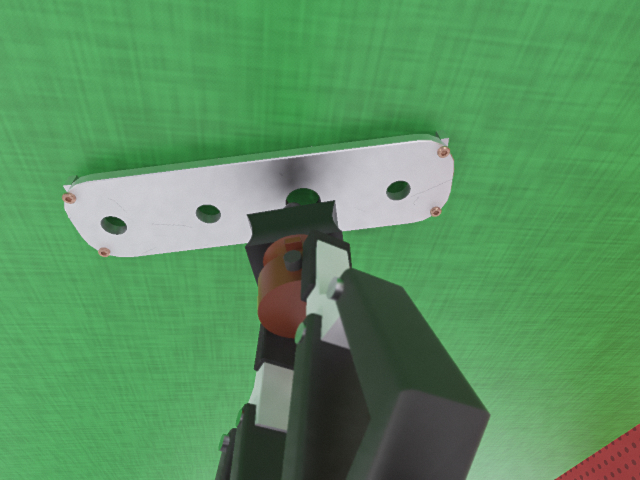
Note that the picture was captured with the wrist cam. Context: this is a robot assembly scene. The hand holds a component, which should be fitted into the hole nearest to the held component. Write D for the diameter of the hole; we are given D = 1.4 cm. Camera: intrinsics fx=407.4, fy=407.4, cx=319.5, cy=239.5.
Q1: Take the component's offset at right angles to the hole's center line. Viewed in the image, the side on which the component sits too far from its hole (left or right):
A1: Left
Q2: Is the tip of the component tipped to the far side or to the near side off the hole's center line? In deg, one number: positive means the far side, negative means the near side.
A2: 2
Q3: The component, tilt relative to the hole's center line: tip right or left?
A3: left
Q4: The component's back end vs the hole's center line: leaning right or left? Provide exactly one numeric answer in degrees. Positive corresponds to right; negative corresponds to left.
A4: 2
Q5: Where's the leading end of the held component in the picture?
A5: (293, 209)
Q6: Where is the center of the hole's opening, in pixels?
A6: (303, 202)
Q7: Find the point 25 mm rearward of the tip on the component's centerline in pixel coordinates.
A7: (297, 253)
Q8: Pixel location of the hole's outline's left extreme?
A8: (285, 203)
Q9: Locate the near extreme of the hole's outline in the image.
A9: (302, 187)
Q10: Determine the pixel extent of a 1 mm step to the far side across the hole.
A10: 2.0
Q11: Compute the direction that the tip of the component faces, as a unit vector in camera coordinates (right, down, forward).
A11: [-0.10, -0.65, 0.75]
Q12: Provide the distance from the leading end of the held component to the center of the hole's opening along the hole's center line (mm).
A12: 5 mm
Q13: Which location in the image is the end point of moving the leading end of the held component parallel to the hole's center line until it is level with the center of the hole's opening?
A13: (293, 202)
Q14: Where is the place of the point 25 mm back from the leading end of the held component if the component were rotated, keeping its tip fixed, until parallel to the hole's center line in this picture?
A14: (295, 255)
